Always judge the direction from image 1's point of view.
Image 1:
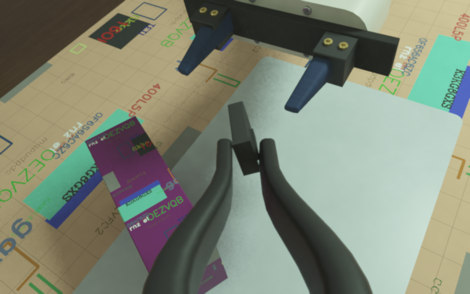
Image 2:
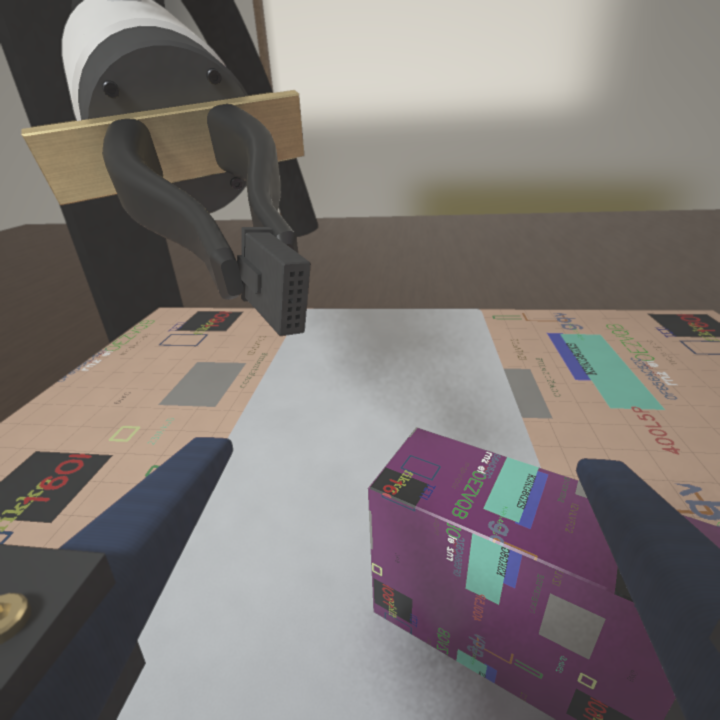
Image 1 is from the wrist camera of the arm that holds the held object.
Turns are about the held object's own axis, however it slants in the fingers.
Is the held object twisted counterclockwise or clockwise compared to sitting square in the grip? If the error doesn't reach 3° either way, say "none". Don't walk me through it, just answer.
Counterclockwise
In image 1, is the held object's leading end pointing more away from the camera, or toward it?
Away
